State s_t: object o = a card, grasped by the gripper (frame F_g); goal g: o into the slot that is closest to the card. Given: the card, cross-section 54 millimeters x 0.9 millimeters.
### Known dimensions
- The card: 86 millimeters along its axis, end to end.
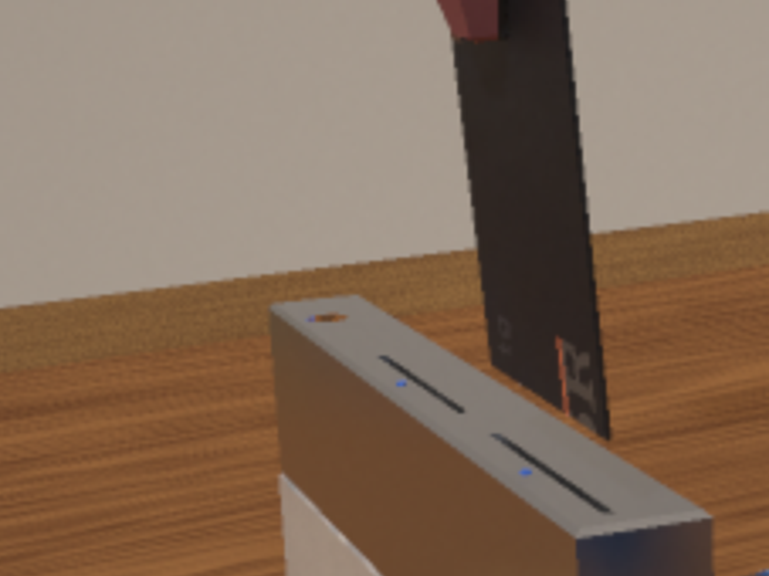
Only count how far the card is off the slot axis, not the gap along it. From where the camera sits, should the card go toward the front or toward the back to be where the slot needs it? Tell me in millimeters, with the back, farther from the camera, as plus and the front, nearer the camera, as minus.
+3.2 mm
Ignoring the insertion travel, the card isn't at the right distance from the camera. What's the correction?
Move it farther from the camera.
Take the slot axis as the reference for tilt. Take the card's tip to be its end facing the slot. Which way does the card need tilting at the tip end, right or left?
Left
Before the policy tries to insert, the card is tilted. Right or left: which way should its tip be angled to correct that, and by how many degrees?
Left, 4 degrees
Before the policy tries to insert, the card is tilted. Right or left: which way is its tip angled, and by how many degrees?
Right, 4 degrees
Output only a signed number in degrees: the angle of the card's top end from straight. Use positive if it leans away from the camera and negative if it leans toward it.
-2
